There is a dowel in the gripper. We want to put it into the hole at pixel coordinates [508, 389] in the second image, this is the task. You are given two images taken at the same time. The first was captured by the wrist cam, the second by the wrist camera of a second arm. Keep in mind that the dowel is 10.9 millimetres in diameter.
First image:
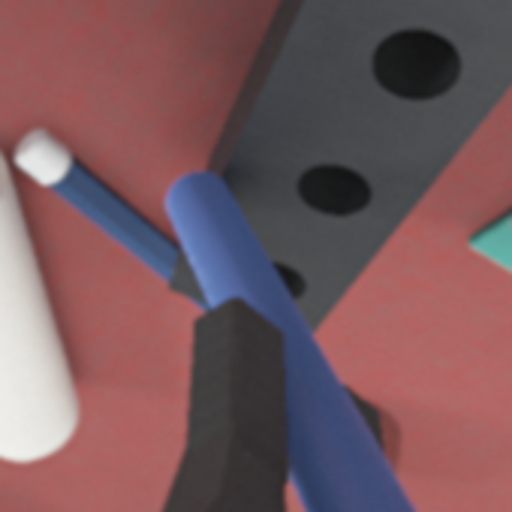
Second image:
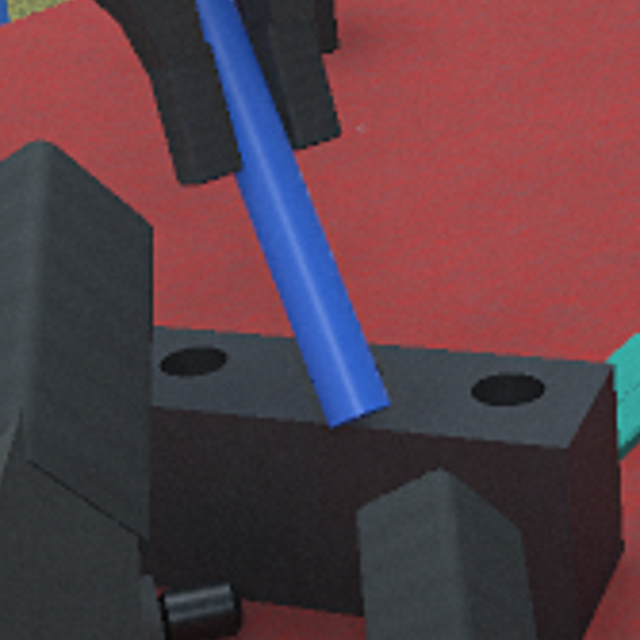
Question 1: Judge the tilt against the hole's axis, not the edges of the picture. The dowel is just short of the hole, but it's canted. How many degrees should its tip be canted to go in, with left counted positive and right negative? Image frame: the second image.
+17°
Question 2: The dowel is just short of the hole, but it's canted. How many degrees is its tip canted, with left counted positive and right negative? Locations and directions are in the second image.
-17°
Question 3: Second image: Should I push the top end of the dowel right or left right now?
Right
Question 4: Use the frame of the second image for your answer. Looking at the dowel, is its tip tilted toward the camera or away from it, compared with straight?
toward
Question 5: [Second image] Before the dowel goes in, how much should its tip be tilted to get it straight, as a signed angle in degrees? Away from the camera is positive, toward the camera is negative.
+30°
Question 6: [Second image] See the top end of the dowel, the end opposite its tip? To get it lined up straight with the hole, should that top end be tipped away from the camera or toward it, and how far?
Toward the camera, 30 degrees.
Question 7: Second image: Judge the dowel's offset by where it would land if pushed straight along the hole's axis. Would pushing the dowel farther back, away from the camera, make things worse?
No
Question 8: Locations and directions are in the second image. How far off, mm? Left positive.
25.1 mm
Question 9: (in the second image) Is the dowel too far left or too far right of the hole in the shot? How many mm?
Left, 25.1 mm
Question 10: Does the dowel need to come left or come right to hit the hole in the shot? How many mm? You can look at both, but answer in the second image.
Right, 25.1 mm
